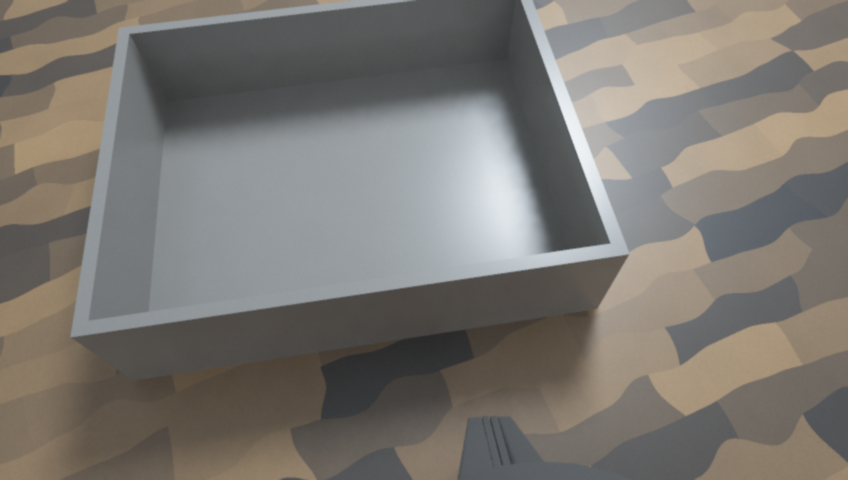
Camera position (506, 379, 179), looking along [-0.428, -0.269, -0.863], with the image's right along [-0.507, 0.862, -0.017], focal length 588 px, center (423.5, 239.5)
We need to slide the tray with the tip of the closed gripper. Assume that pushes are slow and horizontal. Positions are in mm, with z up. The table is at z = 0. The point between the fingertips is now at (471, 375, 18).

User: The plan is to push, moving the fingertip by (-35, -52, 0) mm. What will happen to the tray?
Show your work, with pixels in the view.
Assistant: The push goes from (489, 442) to (393, 256).
In the view, it goes mostly up.
The center of mass is at (349, 173). Projected to the push's height, it's at (347, 163).
The push's line passes through the center of mass.
Pushing up, through the center of mass, slides it with almost no turn.
Answer: It slides along with almost no turn.
